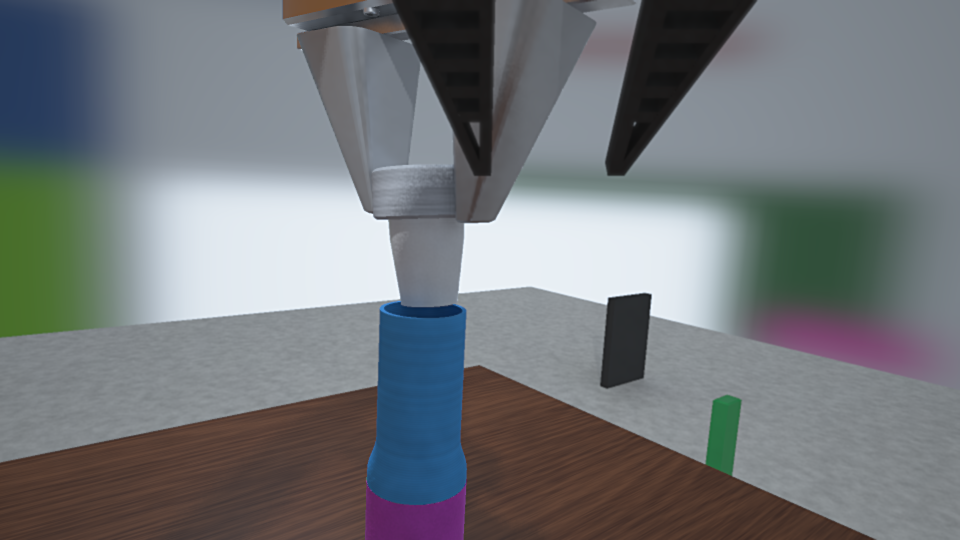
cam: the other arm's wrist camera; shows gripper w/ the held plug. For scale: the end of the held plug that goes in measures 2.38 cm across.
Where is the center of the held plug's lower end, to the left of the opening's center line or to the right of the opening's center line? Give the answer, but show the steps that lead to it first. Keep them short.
Lower end at (429, 302), opening at (423, 308)
Gap along the axis ≈ 1.0 mm
Pushed straight in, it lands at (429, 305)
Its miss has a component of 5.7 px to the right
Scale that way ≈ 3.16 px/mm
Offset = 5.7 / 3.16 = 1.8 mm
Final answer: right
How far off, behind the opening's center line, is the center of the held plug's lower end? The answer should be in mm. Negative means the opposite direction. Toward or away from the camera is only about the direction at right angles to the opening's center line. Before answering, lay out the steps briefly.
Lower end at (429, 302), opening at (423, 308)
Gap along the axis ≈ 1.0 mm
Pushed straight in, it lands at (429, 305)
Its miss has a component of 3.3 px away from the viewer
Scale that way ≈ 0.68 px/mm
Offset = 3.3 / 0.68 = 4.9 mm
Final answer: +4.9
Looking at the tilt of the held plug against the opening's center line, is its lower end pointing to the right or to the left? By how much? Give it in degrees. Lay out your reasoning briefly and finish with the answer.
Lower end at (429, 302)
30 mm back along its center line: (426, 209)
If it were straight, that would be at (433, 209)
The difference has a component of 7.0 px to the left
At about 3.18 px/mm, that's 7.0 / 3.18 = 2.2 mm
Its upper end leans asin(2.2 / 30) = 4° that way, so its lower end points to the right
Final answer: 4° right
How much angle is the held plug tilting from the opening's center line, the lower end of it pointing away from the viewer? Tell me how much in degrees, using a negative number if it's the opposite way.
-4
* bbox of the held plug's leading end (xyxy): [401, 298, 457, 307]
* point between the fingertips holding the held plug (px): (426, 217)
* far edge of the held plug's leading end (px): (429, 298)
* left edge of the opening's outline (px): (384, 307)
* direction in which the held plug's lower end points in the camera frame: [0.03, 1.00, 0.09]
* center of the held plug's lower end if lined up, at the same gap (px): (423, 305)
